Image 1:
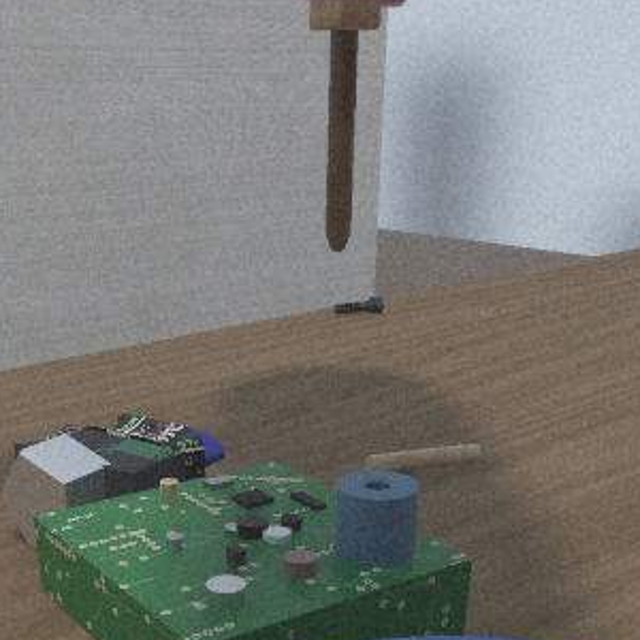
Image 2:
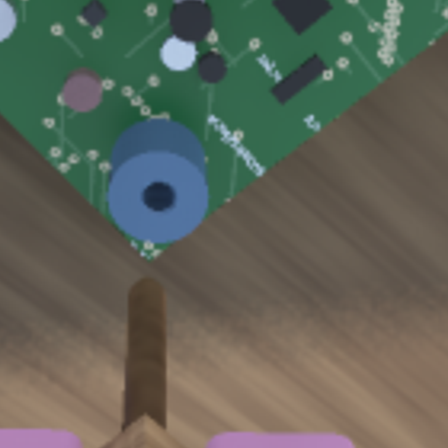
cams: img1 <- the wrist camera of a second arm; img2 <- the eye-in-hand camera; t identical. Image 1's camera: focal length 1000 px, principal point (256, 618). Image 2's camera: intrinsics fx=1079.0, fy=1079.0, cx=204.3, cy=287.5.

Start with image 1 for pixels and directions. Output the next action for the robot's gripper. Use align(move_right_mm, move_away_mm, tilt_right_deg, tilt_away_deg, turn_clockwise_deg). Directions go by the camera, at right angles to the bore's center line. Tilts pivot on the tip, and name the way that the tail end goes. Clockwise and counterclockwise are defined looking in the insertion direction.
align(9.5, 1.2, 0, 0, 0)
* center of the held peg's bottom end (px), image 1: (337, 250)
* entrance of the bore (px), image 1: (377, 484)
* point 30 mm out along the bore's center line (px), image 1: (385, 333)
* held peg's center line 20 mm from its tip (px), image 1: (341, 126)
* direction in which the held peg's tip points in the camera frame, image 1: [0.01, 0.88, 0.48]
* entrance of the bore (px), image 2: (158, 198)
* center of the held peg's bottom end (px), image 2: (147, 284)
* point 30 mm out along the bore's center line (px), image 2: (159, 289)
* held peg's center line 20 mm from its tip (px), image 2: (145, 375)
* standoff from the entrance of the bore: 44.8 mm
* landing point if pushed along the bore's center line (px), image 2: (148, 145)
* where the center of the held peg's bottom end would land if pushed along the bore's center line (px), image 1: (329, 485)
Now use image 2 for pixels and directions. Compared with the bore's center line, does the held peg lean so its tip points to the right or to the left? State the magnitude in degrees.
0.2° right
